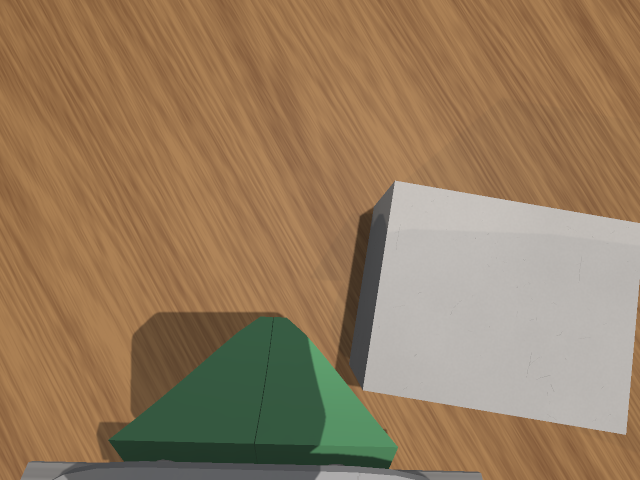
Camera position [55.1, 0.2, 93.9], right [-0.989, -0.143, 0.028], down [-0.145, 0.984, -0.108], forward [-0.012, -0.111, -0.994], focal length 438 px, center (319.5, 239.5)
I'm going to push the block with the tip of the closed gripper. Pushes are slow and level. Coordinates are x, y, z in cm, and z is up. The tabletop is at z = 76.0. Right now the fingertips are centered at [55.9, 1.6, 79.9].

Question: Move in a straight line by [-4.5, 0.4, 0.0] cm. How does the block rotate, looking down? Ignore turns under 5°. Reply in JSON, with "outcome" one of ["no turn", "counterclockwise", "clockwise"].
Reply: {"outcome": "counterclockwise"}
